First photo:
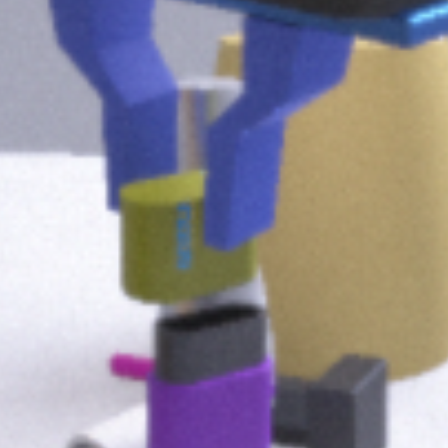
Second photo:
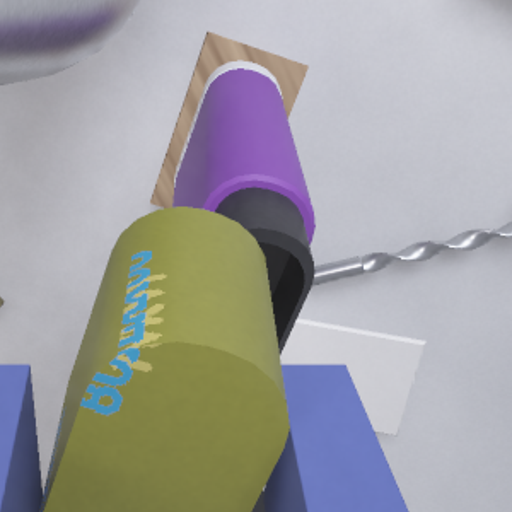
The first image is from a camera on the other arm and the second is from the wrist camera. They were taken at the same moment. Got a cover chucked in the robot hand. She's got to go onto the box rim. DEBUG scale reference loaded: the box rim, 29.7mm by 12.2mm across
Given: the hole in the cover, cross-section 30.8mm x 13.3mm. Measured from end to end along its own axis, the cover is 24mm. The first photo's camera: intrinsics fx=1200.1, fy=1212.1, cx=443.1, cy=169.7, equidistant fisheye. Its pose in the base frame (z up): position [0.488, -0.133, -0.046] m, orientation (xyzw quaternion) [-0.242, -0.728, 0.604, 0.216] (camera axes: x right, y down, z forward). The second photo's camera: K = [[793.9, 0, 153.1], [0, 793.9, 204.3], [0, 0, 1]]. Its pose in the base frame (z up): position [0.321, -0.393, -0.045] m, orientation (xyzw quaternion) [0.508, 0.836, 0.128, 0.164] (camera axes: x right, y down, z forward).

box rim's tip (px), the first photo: (211, 317)
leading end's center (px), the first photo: (189, 282)
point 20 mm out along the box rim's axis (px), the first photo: (213, 234)
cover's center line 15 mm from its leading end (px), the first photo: (190, 222)
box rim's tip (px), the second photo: (236, 335)
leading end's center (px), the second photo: (161, 338)
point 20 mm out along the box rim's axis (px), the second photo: (241, 447)
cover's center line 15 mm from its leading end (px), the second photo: (155, 430)
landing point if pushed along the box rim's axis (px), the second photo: (164, 312)
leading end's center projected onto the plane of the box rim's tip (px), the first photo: (189, 305)
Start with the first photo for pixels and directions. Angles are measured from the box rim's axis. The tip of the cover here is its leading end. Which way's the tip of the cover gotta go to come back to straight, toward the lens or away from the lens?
Toward
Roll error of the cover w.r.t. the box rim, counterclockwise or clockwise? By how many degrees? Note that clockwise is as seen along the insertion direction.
0.2° clockwise
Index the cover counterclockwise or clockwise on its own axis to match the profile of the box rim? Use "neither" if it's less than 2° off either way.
neither
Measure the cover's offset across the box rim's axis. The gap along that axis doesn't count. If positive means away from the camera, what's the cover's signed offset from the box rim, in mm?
+8 mm
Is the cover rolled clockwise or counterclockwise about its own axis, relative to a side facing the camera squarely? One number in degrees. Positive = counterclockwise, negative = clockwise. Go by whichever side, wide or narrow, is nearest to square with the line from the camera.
34.4
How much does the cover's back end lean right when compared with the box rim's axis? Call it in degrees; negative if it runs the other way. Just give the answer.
-0.9
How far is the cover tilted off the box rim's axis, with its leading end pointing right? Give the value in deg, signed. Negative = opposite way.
0.9
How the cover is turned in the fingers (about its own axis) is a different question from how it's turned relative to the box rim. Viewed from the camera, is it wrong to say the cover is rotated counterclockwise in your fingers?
Yes
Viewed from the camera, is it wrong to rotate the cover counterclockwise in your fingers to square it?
No
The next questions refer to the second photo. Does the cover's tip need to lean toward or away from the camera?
It needs to lean away from the camera.
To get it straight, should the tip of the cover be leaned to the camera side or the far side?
Lean it 2.8° to the far side.
